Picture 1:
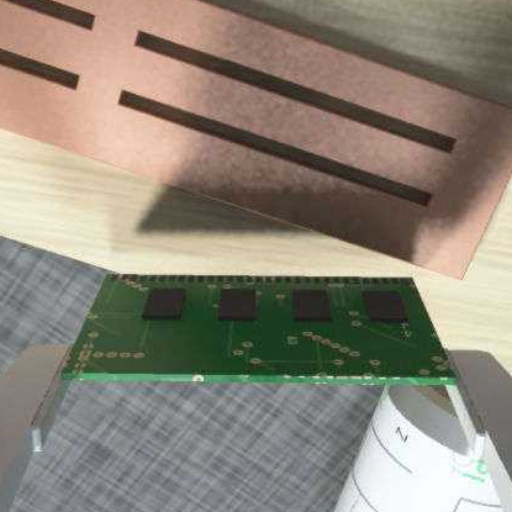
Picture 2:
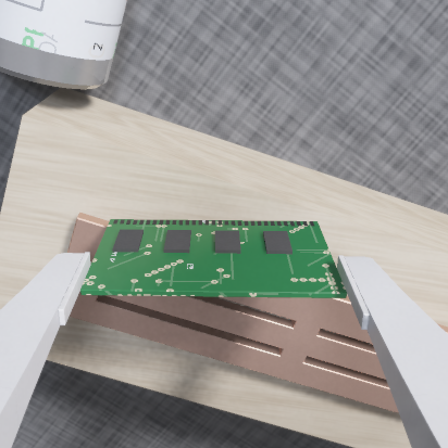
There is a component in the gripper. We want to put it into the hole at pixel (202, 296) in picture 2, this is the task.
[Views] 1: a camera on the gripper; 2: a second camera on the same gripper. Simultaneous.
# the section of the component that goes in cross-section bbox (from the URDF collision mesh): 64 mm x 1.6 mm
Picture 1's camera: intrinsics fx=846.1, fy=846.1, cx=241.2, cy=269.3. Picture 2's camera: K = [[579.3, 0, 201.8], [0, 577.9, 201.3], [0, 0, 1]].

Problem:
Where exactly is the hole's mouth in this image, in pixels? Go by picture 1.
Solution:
[278, 150]

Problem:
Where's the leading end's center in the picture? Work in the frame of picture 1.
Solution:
[259, 278]

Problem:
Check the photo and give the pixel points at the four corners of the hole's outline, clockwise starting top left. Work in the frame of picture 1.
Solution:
[122, 90], [432, 194], [426, 207], [118, 103]

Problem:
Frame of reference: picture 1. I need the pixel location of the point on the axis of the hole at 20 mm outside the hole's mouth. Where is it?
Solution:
[279, 176]

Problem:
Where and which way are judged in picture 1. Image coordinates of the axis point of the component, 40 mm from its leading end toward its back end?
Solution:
[257, 369]

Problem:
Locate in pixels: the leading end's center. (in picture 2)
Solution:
[213, 222]

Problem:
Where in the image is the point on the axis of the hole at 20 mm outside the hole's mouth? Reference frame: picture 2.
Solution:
[200, 331]

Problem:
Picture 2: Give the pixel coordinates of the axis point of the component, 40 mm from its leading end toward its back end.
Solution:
[213, 287]

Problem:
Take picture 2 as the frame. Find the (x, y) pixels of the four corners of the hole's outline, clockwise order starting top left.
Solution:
[107, 263], [296, 321], [292, 328], [105, 271]

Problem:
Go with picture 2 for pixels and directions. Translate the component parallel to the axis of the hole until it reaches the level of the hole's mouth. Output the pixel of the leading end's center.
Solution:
[213, 220]

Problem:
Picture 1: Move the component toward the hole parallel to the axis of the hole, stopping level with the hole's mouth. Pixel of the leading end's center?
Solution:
[259, 276]

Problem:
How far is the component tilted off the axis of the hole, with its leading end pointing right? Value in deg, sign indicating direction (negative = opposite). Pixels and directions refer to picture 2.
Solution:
0

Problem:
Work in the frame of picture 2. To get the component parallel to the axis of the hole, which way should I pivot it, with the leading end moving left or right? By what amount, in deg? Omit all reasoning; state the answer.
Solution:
0 degrees

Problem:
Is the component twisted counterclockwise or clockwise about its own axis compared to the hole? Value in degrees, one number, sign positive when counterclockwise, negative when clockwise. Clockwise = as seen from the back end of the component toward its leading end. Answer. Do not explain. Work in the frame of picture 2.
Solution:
18

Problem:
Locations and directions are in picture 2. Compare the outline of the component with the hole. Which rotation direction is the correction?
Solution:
Clockwise

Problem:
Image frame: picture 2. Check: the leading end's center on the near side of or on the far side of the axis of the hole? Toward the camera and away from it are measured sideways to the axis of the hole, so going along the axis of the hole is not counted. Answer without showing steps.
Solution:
Near side

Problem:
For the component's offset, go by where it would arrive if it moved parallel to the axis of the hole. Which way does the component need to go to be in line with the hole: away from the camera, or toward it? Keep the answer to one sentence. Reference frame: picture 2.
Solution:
It needs to go away from the camera.
